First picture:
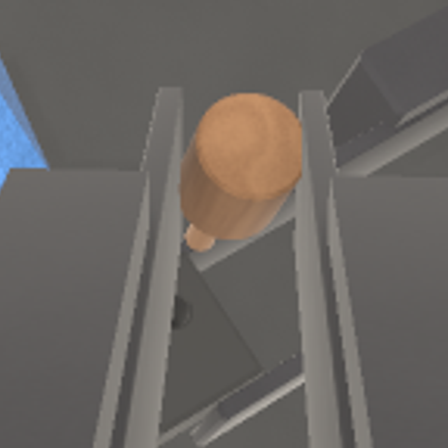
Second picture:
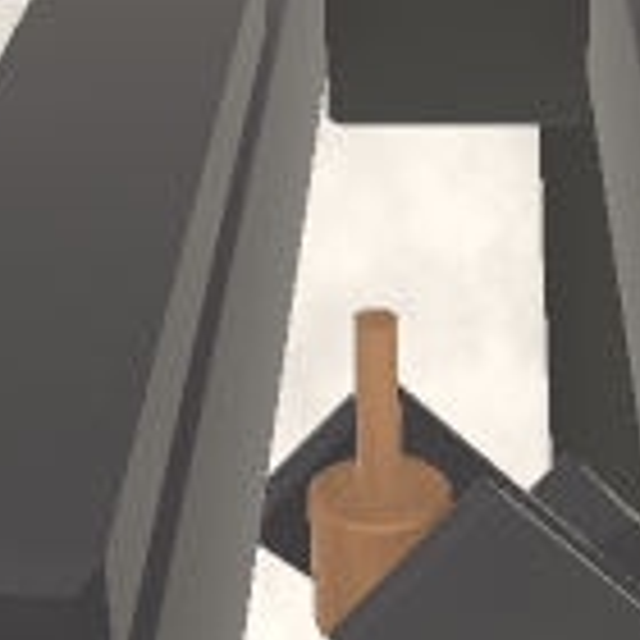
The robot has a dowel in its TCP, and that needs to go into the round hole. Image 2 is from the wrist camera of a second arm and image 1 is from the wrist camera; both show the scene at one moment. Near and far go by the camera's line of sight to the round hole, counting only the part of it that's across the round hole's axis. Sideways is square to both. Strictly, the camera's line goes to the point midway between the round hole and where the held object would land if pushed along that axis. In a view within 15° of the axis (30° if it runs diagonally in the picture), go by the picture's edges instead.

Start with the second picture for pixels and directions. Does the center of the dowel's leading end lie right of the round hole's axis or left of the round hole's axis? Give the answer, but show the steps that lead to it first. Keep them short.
Tip at (375, 318), round hole at (414, 97)
Gap along the axis ≈ 21.4 mm
Pushed straight in, it lands at (371, 108)
Its miss has a component of 42.9 px left
Scale that way ≈ 11.09 px/mm
Offset = 42.9 / 11.09 = 3.9 mm
Answer: Left

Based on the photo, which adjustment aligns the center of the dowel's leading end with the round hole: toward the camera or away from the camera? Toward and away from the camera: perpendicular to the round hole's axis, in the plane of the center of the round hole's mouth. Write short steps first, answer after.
The second picture: tip at (375, 318), round hole at (414, 97)
The first picture: tip at (199, 237), round hole at (173, 310)
Let g be the gap along the axis, d the offset away from the second picture's camera, and s the offset to the right in the second picture
s ≈ -3.9 mm
In the second picture it looks 20.7 mm out along the axis: 0.92 g - 0.39 d = 20.7
In the first picture it looks 10.7 mm out along the axis: 0.33 g - 0.84 d - 0.44 s = 10.7
Solving: g = 21.6 mm, d = -2.2 mm
Answer: Away
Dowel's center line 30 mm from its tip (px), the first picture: (244, 160)
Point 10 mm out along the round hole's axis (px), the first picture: (185, 291)
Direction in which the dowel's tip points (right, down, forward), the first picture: [-0.21, 0.35, 0.91]
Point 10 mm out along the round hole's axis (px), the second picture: (415, 197)
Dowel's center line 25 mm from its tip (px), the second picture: (380, 536)
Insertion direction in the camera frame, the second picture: [0.00, -0.94, -0.33]
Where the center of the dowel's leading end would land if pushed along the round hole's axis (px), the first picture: (172, 282)
